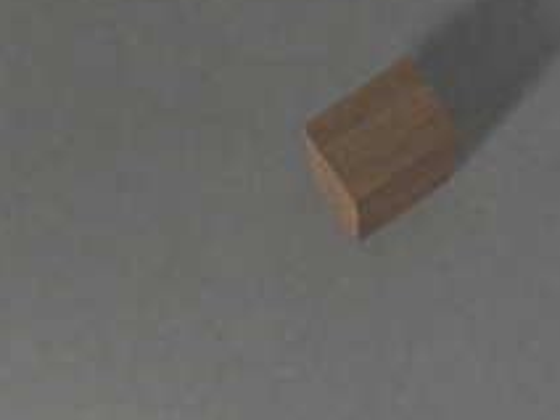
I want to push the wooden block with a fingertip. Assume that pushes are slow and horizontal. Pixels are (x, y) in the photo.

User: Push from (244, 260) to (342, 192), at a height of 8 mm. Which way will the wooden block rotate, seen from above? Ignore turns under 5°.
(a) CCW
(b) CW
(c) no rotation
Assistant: c

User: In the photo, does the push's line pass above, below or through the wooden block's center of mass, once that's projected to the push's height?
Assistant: Through it

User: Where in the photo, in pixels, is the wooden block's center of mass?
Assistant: (381, 155)

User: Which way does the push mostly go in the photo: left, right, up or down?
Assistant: right
